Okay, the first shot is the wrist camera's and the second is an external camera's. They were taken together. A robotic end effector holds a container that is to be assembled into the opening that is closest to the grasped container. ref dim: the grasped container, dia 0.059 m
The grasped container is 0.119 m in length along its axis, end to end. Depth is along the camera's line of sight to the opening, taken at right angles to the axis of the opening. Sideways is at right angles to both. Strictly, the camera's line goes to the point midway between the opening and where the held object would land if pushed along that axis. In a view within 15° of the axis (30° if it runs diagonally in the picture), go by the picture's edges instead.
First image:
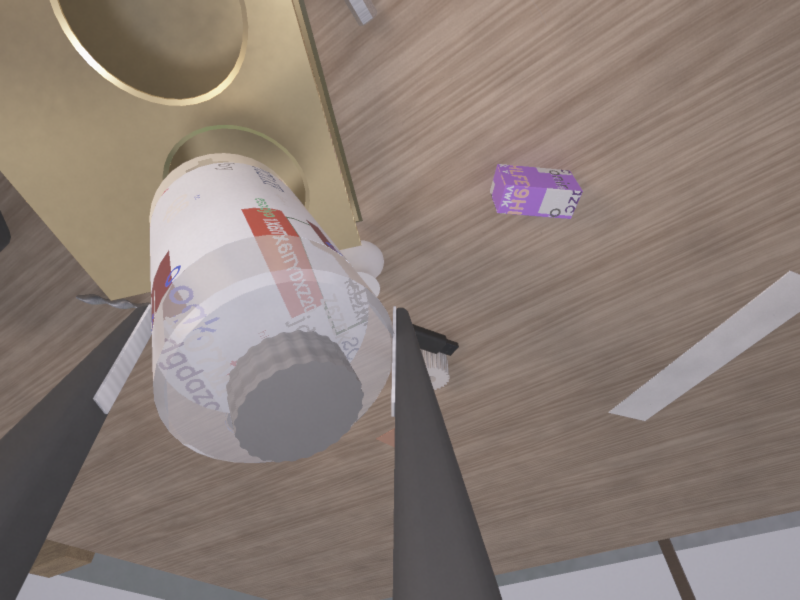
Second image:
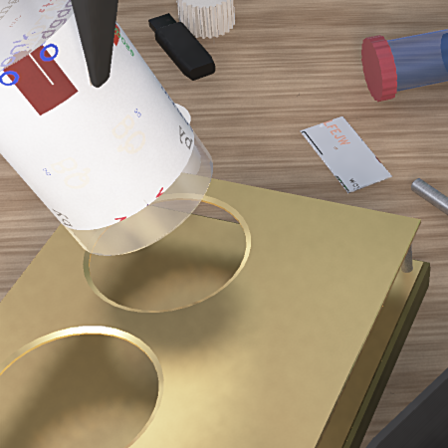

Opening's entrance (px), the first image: (238, 194)
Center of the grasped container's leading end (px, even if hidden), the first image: (228, 223)
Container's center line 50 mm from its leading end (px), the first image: (249, 276)
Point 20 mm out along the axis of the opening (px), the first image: (233, 217)
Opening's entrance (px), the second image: (167, 249)
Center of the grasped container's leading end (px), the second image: (147, 200)
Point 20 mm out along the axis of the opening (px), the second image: (157, 213)
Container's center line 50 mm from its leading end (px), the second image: (70, 103)
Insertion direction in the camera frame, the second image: [0.04, 0.71, 0.70]
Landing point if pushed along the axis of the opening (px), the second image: (162, 254)
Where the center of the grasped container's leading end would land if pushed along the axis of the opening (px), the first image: (237, 188)
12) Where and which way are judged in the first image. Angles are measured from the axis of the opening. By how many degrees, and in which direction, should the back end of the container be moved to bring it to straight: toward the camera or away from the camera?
16°, away from the camera
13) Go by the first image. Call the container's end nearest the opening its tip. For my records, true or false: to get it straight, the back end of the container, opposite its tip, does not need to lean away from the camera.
False
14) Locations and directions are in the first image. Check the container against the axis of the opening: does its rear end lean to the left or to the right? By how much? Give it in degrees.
Right, 12°
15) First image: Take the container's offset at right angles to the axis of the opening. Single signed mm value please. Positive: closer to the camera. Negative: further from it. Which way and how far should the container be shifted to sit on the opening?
-2.8
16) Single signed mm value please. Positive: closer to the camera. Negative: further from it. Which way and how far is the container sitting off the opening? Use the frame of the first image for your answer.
2.8
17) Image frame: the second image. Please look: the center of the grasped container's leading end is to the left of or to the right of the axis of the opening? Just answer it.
Left
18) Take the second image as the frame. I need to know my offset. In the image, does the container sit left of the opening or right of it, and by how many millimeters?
Left of it, 2.4 mm
